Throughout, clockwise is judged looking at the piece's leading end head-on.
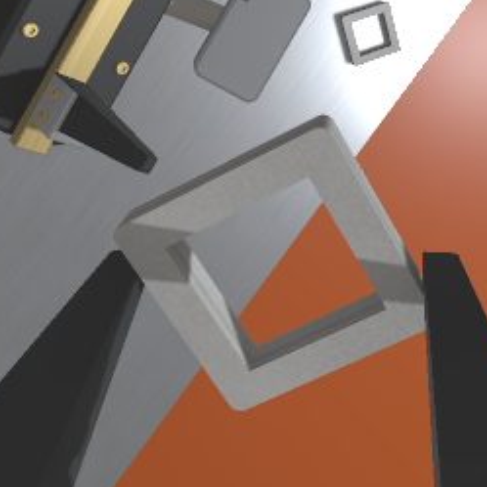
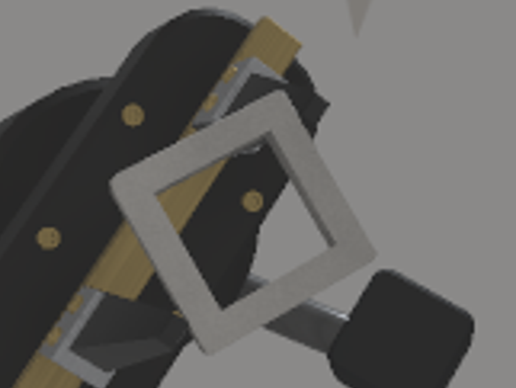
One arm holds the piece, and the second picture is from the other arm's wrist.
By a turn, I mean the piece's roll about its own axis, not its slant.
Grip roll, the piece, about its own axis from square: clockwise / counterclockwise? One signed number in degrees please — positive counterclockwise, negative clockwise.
-28.0
